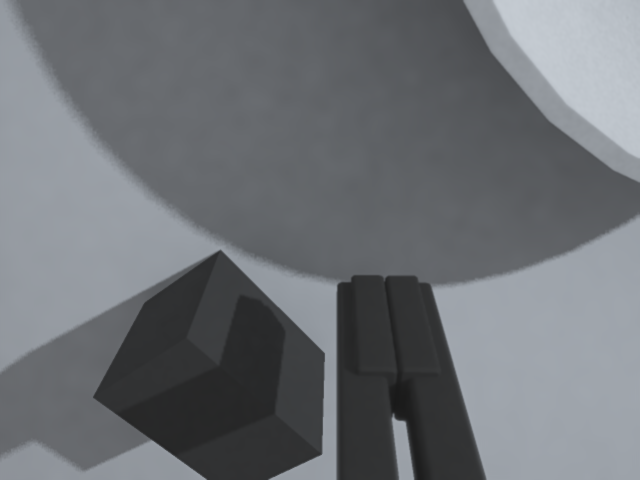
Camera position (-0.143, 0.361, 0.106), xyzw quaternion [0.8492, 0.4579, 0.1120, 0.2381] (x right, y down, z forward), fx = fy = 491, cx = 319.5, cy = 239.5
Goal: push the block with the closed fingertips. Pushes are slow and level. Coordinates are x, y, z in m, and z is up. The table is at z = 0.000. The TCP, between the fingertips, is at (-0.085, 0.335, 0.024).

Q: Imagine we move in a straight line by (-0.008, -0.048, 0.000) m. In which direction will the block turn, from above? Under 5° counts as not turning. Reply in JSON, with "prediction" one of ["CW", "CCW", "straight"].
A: {"prediction": "CCW"}
